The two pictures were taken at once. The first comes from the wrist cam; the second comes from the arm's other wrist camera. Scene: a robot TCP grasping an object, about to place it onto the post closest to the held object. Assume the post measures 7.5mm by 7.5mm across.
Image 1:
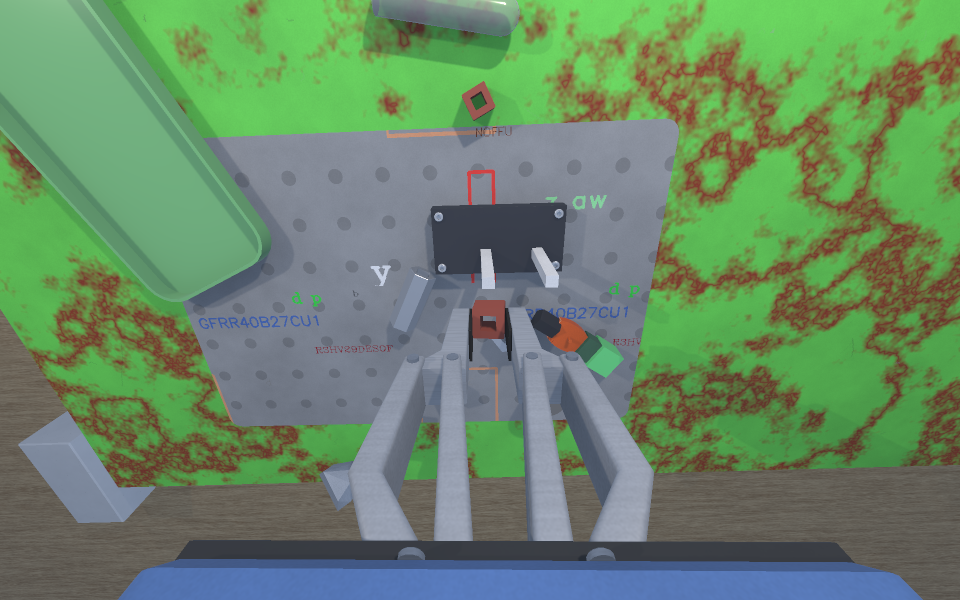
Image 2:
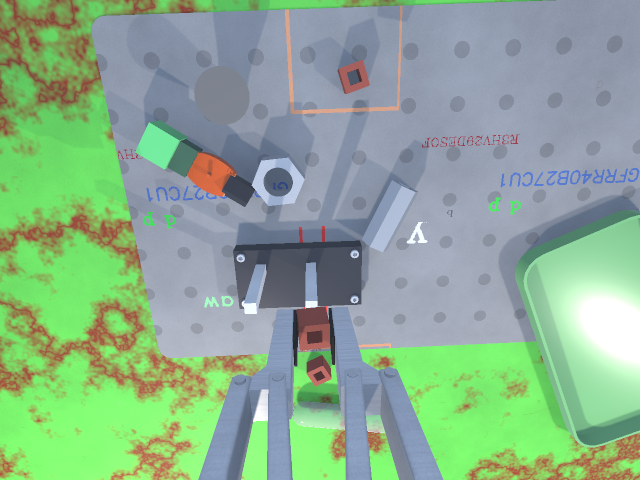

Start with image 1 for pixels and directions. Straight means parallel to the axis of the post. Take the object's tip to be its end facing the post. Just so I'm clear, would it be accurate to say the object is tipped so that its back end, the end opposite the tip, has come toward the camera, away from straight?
Yes
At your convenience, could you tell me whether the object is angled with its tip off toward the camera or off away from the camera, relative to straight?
Away
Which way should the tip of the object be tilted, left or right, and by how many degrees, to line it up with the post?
Left, 6 degrees
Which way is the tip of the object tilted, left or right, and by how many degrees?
Right, 6 degrees
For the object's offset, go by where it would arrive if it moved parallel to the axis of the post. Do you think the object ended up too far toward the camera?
No
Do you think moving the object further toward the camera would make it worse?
No
